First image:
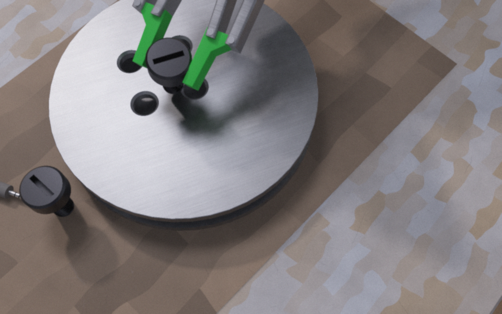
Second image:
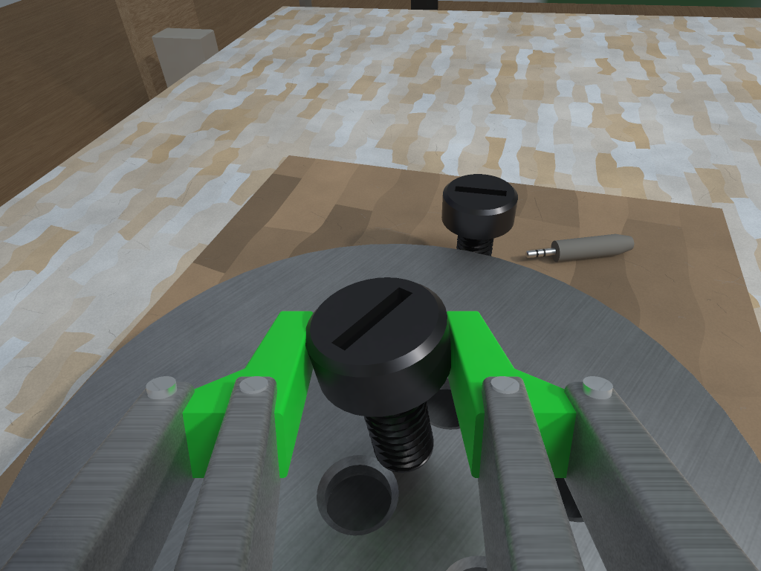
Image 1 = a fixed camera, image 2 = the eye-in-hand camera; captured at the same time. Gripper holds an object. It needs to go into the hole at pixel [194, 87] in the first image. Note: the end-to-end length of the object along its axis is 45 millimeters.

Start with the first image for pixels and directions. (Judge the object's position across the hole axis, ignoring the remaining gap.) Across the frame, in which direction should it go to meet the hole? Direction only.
right

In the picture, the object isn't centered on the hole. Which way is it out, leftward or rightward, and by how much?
Leftward, 14.9 mm

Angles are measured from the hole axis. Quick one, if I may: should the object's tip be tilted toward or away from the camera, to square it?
Toward

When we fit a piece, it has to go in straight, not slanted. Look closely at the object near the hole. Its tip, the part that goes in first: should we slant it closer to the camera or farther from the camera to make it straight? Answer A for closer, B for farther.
A

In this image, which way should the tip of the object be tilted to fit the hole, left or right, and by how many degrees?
Right, 2.4 degrees
